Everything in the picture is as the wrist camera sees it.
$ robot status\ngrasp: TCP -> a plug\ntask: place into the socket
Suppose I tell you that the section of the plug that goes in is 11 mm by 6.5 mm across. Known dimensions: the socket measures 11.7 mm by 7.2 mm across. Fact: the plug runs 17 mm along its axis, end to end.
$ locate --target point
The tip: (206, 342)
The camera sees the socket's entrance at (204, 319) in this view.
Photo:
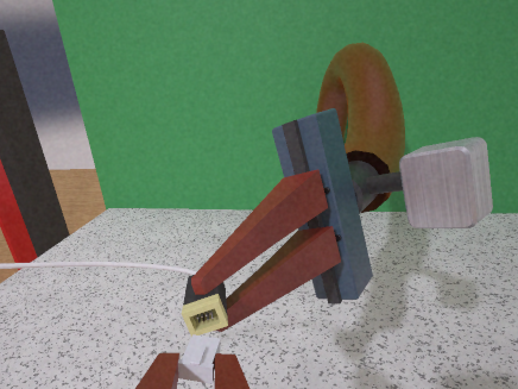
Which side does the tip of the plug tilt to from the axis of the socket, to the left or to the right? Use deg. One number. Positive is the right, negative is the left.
12.4

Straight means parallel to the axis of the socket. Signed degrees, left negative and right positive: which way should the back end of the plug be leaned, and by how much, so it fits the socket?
+12.4°

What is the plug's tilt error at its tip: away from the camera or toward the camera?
The tip is off by 6.4° toward the camera.

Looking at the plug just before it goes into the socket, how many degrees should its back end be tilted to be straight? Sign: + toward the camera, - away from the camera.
+6.4°

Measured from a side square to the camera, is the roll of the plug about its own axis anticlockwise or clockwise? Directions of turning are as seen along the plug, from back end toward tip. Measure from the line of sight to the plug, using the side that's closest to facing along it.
anticlockwise

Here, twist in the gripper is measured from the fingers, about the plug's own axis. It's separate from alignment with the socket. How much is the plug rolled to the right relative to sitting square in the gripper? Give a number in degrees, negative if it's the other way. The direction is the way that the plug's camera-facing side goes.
-0.5

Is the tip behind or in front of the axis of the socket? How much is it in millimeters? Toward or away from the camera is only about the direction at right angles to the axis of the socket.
2.8 mm behind

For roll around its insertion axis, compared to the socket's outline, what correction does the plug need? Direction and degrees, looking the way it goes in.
Counterclockwise 21.1°

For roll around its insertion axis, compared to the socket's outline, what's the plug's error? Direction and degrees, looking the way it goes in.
Clockwise 21.1°

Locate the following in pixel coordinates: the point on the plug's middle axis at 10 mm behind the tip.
(200, 359)

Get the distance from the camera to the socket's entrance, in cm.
15.4 cm

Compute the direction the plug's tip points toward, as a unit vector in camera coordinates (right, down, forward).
[0.22, -0.40, 0.89]

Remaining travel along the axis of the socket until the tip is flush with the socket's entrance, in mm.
13.1 mm

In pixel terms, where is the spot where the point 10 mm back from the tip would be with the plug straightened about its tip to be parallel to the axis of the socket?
(206, 358)

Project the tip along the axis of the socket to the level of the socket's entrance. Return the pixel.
(207, 325)
